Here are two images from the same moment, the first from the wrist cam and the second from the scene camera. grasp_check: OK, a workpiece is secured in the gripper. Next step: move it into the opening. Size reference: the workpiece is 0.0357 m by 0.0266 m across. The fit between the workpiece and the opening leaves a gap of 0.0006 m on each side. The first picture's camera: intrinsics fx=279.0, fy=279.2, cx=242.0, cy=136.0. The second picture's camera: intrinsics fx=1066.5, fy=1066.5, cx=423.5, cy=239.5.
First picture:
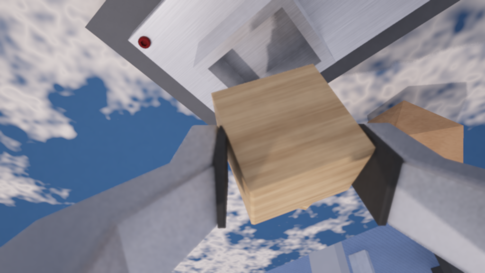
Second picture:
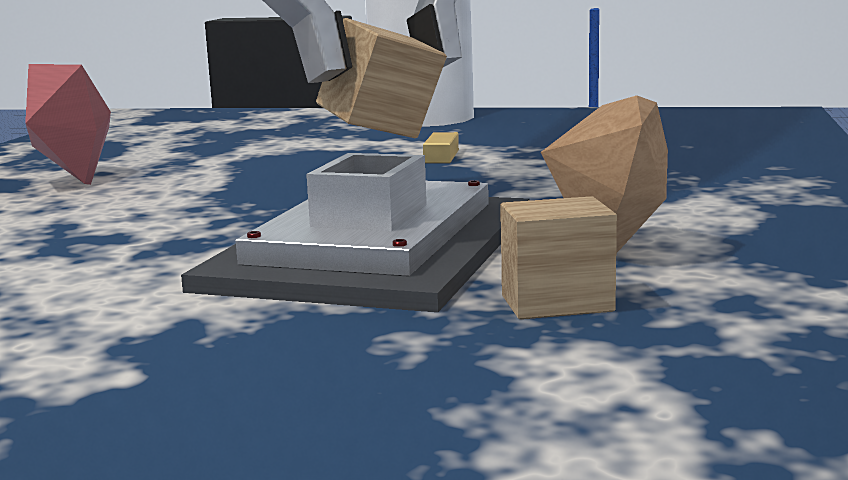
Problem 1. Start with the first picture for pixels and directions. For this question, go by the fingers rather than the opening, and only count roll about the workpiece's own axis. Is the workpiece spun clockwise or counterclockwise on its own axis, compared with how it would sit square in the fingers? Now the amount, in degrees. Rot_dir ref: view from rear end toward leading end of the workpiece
3 degrees counterclockwise

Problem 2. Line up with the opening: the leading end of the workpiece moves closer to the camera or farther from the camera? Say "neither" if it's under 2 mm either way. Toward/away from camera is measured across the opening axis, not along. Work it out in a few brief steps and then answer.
The first picture: leading end at (261, 103), opening at (264, 65)
The second picture: leading end at (366, 121), opening at (367, 164)
Let g be the gap along the axis, d the offset away from the first picture's camera, and s the offset to the right in the first picture
s ≈ -2.7 mm
In the first picture it looks 13.2 mm out along the axis: 0.5 g + 0.87 d + 0.02 s = 13.2
In the second picture it looks 17.7 mm out along the axis: 0.98 g - 0.16 d + 0.12 s = 17.7
Solving: g = 19.1 mm, d = 4.3 mm
=> Closer

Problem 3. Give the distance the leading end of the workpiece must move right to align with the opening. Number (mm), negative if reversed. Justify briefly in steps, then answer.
Leading end at (261, 103), opening at (264, 65)
Gap along the axis ≈ 19.1 mm
Pushed straight in, it lands at (258, 75)
Its miss has a component of 6.7 px left
Scale that way ≈ 2.45 px/mm
Offset = 6.7 / 2.45 = 2.7 mm
=> 2.7

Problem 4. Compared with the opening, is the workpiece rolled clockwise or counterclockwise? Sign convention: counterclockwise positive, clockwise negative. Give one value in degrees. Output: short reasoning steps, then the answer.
Across its leading end, its midline runs from (217, 116) to (304, 90)
Matched to the opening, that would run from (228, 130) to (299, 72)
So it's rolled about 36° clockwise
=> -36

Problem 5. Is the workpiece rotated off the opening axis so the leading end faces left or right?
Left

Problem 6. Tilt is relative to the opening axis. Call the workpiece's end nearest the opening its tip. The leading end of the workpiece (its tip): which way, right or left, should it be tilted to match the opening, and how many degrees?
Right, 17°

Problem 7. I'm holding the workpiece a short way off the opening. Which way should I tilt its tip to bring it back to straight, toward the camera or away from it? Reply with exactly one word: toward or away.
away

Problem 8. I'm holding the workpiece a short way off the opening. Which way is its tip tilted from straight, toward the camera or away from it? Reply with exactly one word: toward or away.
toward
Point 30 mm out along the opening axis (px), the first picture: (271, 111)
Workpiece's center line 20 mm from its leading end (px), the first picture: (284, 146)
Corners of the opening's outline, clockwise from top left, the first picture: (207, 68), (282, 6), (321, 61), (250, 109)
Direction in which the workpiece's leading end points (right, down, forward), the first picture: [-0.33, -0.77, 0.54]
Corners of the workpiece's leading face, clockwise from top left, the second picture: (317, 104), (383, 119), (414, 138), (348, 123)
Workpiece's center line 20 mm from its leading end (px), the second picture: (382, 75)
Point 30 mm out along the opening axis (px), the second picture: (364, 93)
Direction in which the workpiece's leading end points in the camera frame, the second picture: [-0.34, 0.91, 0.25]
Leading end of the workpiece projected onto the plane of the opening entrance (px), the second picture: (368, 166)

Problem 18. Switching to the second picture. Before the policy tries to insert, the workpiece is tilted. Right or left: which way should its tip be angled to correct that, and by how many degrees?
Right, 22 degrees

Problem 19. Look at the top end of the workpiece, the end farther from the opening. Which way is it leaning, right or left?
Right
